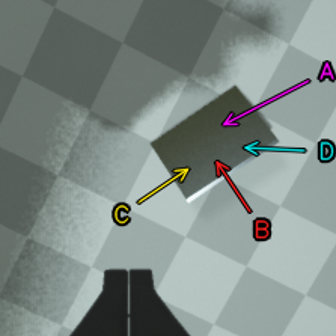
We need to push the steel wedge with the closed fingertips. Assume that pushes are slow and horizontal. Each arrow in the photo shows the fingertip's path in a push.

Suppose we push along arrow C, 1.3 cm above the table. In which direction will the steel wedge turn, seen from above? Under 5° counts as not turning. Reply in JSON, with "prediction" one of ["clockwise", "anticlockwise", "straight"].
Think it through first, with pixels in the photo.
The push goes from [138, 202] to [187, 169].
In the photo, it goes mostly right.
The center of mass is at [215, 148].
The push's line passes through the center of mass.
Pushing right, through the center of mass, slides it with almost no turn.
Answer: {"prediction": "straight"}
